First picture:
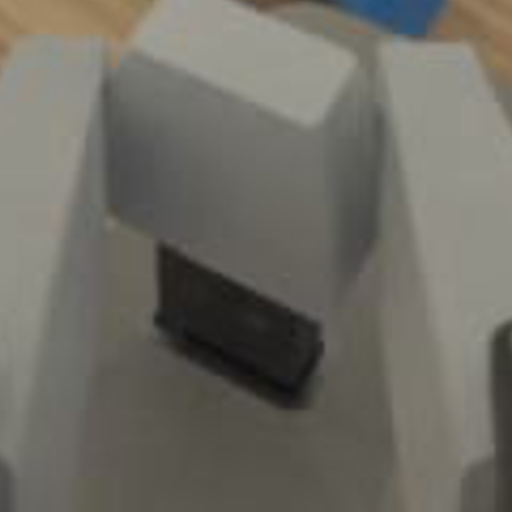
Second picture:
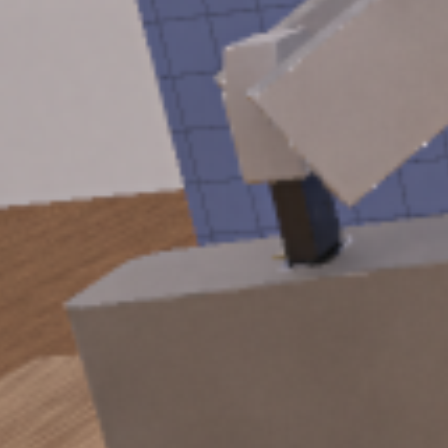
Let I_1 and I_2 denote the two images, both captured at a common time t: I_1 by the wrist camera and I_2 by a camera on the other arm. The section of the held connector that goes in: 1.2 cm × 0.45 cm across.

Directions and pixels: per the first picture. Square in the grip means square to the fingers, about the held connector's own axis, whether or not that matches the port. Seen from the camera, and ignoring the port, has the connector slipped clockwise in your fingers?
Yes

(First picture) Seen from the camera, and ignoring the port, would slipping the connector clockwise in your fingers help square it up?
No
